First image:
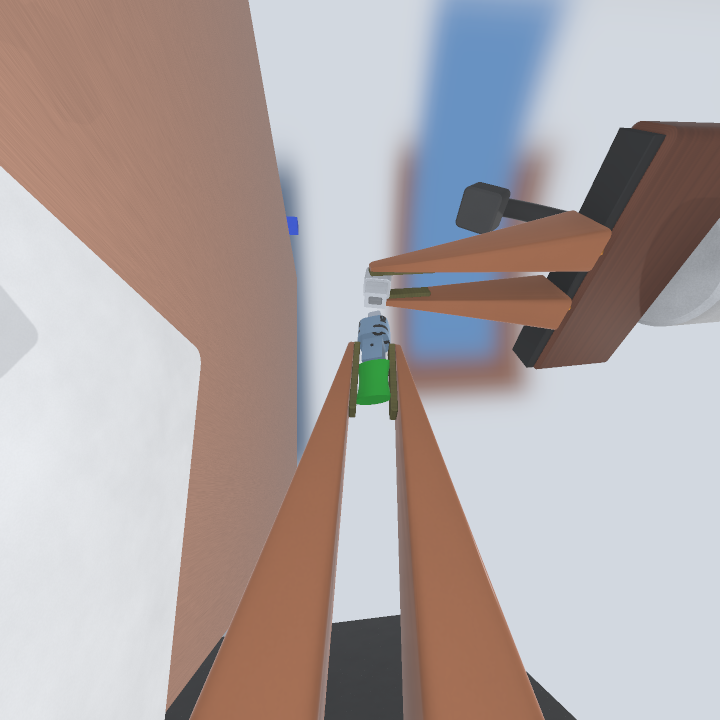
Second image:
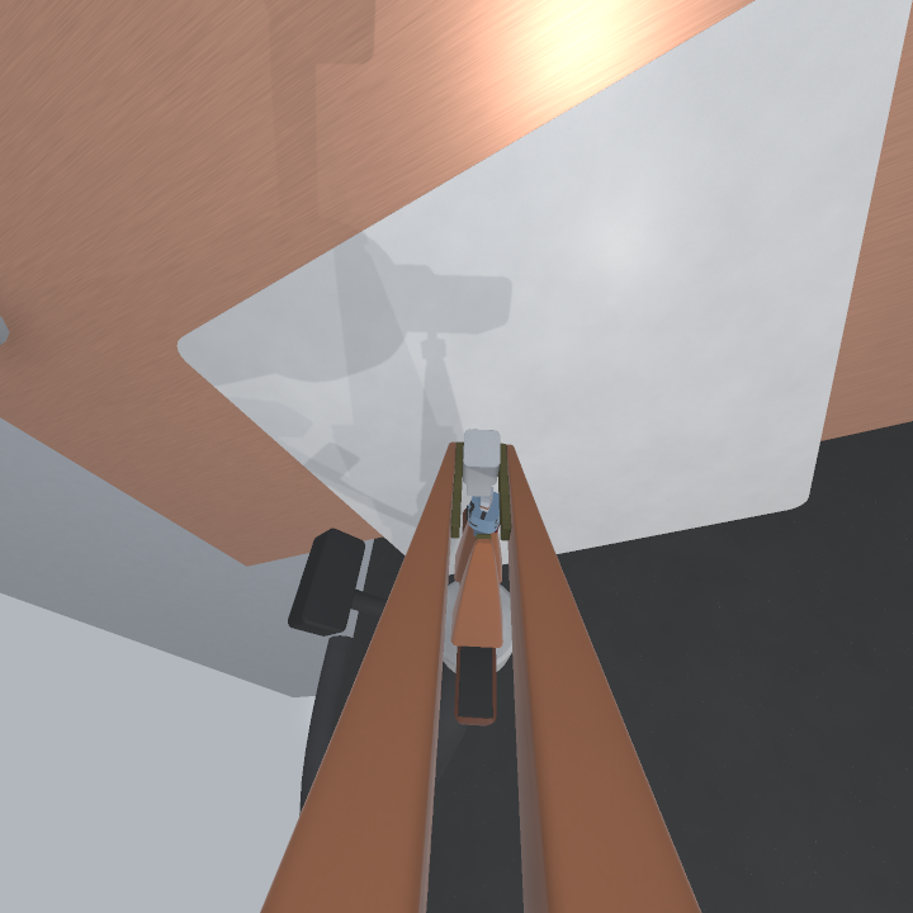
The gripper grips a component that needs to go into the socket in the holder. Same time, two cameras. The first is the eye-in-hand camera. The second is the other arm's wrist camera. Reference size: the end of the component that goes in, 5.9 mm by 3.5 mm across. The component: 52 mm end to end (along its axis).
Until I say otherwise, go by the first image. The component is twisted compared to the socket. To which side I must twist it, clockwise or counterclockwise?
Clockwise
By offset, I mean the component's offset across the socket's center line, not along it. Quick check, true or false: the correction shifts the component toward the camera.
True
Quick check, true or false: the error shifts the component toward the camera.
False
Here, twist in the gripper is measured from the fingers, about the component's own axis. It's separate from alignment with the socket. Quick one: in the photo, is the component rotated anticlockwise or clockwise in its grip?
It's rotated anticlockwise in its grip.
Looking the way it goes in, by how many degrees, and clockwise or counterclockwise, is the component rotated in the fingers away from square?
It's rotated 18° counterclockwise away from square.
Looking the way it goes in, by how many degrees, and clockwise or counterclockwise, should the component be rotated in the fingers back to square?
It should be rotated 18° clockwise back to square.
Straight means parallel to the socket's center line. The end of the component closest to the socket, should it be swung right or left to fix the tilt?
It should be swung right.
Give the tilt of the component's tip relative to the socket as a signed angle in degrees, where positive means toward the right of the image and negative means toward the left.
-4°
